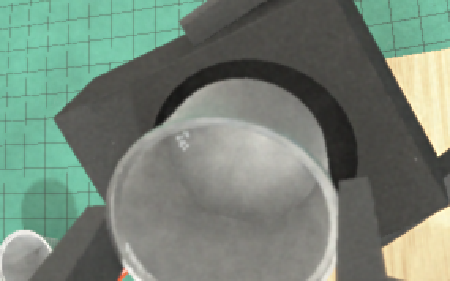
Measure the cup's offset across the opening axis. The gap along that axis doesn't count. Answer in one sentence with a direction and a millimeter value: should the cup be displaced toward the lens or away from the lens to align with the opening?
It should be displaced 1.8 mm away from the lens.
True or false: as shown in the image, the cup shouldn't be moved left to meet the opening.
True
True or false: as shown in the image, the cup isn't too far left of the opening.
False
